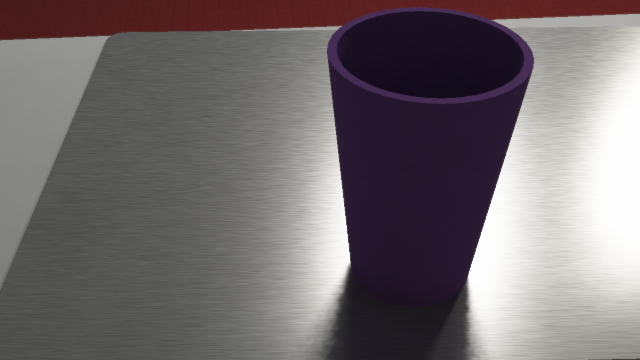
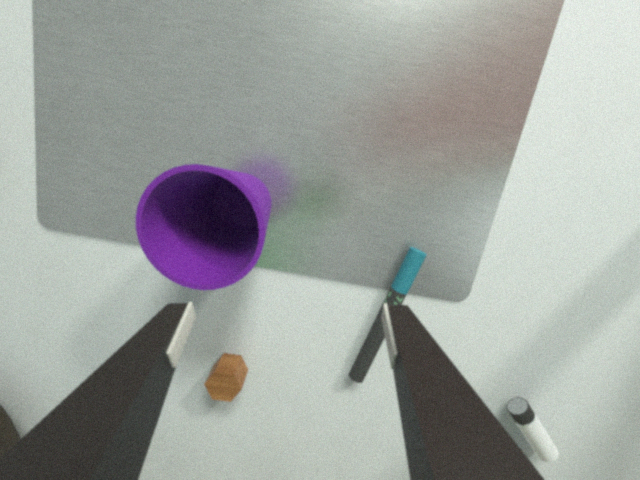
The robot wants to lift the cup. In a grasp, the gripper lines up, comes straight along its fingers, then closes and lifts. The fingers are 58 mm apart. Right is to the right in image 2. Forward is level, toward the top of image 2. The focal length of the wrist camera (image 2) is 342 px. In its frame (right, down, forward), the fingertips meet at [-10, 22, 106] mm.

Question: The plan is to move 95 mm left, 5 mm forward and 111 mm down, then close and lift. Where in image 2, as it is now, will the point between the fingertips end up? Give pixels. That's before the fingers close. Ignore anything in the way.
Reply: [152, 221]

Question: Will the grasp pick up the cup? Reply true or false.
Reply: true

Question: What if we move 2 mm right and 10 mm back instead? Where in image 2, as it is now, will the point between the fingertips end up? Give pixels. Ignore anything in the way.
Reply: [294, 338]

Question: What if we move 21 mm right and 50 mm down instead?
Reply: [344, 259]

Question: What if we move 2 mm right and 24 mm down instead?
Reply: [300, 280]

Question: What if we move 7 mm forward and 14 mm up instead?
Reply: [282, 307]
